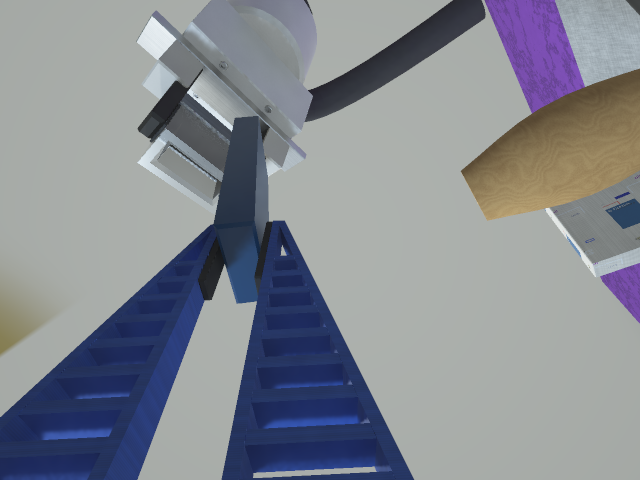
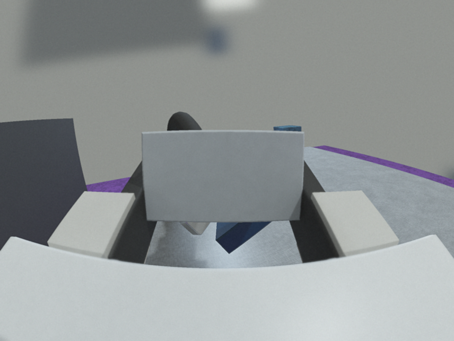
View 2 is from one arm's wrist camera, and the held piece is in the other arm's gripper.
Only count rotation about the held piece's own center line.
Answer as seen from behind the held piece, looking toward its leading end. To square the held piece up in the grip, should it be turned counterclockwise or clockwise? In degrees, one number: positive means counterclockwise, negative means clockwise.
0.3
